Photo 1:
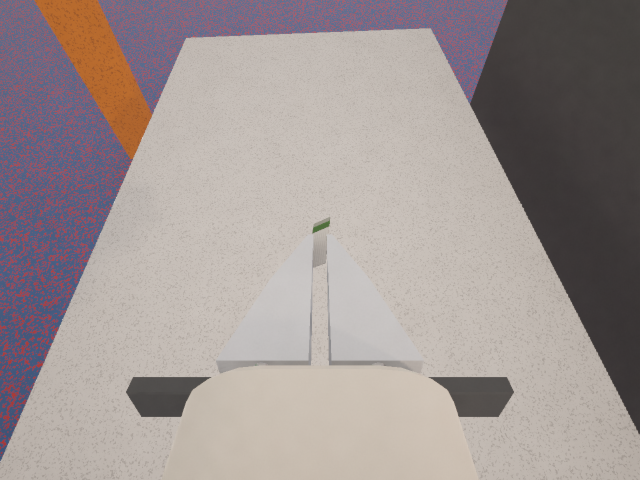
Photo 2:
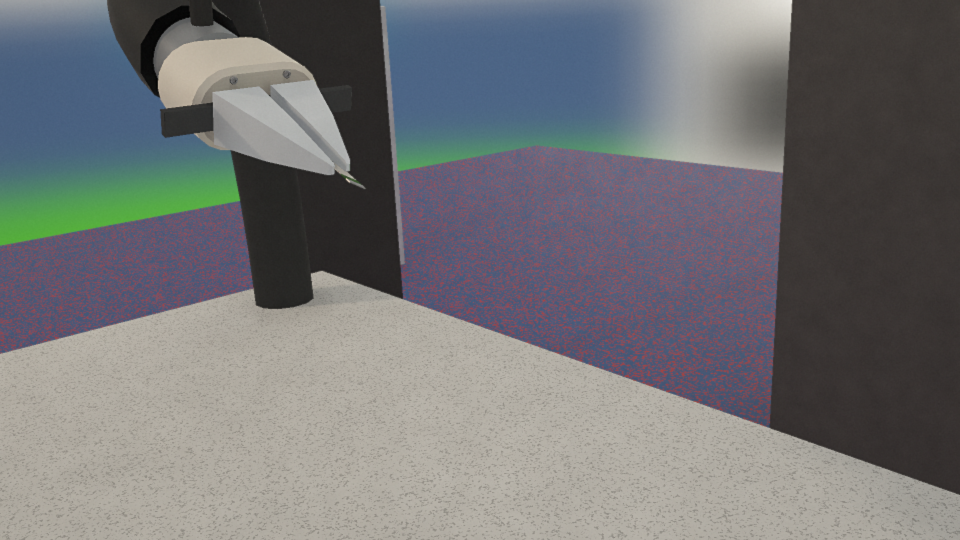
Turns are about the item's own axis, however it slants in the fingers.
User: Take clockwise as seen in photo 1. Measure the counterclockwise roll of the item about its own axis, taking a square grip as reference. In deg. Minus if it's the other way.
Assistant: 30
